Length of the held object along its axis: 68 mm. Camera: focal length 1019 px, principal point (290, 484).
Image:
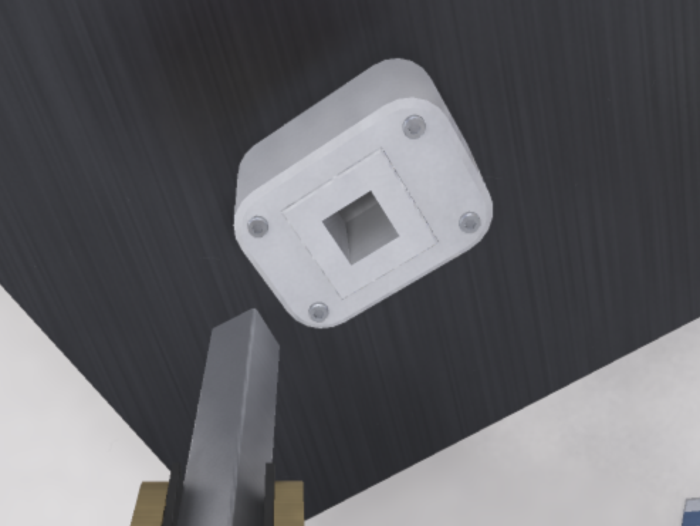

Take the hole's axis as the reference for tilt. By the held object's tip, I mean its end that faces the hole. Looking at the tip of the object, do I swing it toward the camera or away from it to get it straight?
Toward

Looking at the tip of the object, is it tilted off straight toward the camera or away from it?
Away

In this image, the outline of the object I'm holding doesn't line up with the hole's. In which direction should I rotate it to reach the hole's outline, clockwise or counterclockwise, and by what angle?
Counterclockwise, 4°.

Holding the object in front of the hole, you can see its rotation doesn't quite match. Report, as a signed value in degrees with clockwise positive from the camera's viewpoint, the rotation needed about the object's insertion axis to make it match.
-4 degrees

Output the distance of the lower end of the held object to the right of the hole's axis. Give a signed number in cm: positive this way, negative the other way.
-2.27

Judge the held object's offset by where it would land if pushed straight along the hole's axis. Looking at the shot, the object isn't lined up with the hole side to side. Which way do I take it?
Right

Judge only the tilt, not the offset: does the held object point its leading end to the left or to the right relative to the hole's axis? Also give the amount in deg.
Right, 2°

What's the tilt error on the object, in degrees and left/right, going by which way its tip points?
2° right

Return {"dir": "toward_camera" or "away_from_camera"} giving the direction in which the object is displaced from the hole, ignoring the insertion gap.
{"dir": "away_from_camera"}

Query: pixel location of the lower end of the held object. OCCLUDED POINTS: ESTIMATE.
(246, 338)

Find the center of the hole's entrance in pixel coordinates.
(360, 228)

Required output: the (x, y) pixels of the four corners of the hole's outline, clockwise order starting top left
(321, 221), (370, 190), (399, 236), (351, 265)

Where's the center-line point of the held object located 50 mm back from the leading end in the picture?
(227, 487)

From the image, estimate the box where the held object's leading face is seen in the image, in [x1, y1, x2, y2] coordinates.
[210, 306, 280, 369]

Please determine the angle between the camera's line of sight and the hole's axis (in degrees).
23°

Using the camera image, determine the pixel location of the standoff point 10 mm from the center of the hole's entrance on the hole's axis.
(364, 251)

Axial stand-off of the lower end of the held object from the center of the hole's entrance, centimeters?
0.16 cm

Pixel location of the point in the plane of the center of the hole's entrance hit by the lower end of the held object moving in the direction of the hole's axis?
(246, 334)
